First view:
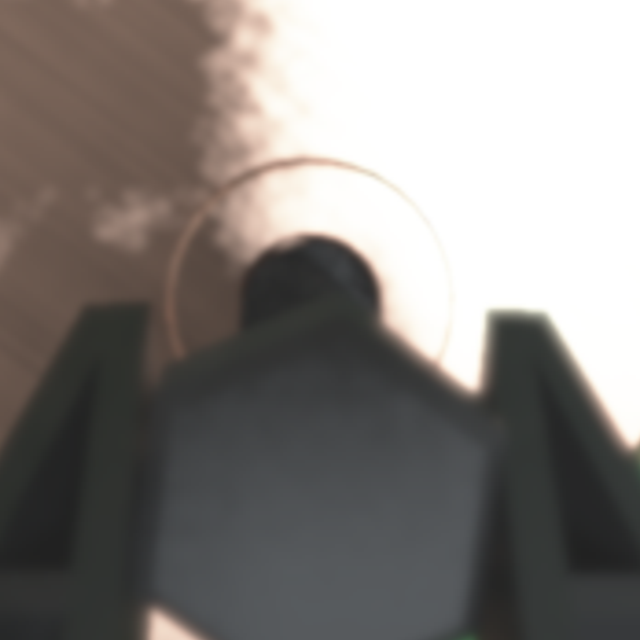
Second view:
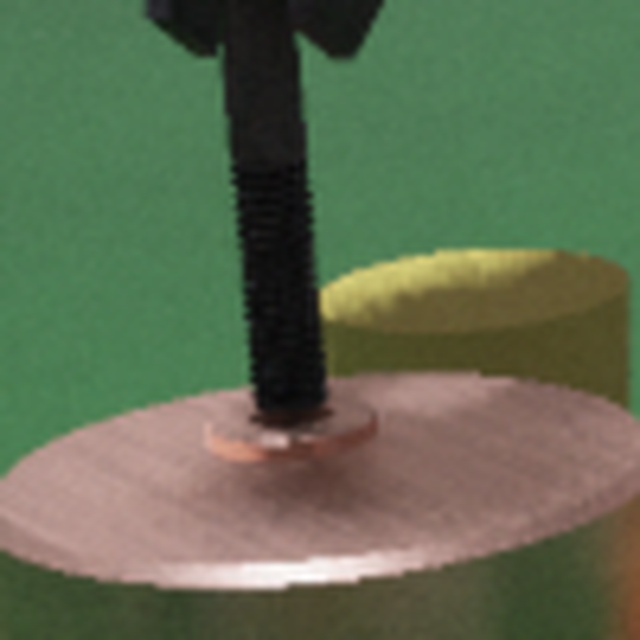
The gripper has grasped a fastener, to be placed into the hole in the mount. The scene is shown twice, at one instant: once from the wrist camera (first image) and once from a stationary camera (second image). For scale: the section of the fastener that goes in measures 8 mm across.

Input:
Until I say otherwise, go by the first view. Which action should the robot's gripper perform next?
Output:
It's lined up and straight, so push it straight in.
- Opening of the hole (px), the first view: (311, 303)
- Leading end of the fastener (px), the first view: (311, 308)
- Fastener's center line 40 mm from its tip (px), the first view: (316, 459)
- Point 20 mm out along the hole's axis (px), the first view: (315, 362)
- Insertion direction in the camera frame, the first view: [-0.02, -0.12, 0.99]
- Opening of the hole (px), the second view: (292, 416)
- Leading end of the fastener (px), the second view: (291, 402)
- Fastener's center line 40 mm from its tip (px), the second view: (256, 15)
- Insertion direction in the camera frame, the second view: [0.04, 0.96, 0.26]
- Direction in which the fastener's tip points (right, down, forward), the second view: [0.04, 0.96, 0.26]
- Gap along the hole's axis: 1 mm
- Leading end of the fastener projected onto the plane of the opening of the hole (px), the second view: (292, 415)
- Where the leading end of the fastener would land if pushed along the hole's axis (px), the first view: (311, 304)
